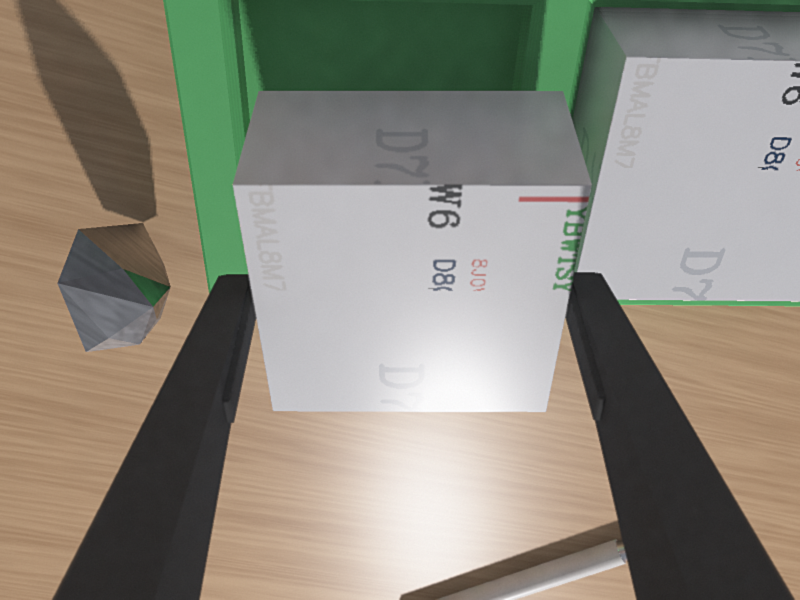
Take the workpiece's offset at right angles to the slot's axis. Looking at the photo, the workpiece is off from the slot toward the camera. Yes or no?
No
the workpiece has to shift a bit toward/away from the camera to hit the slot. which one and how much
toward, 7.4 mm
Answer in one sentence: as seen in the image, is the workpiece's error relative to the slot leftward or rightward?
Its error is rightward.
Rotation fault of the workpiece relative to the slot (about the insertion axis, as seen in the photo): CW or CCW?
CCW
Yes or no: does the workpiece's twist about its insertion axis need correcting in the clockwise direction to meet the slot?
Yes
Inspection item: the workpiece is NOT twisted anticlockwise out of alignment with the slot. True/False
False
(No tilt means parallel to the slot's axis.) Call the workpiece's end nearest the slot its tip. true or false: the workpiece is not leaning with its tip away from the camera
true
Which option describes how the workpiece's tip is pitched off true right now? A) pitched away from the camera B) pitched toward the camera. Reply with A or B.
B
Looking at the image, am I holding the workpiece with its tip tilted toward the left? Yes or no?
No
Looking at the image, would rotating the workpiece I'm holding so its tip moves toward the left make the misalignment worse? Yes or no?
No
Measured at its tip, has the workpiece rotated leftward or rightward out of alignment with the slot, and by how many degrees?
Rightward, 2°
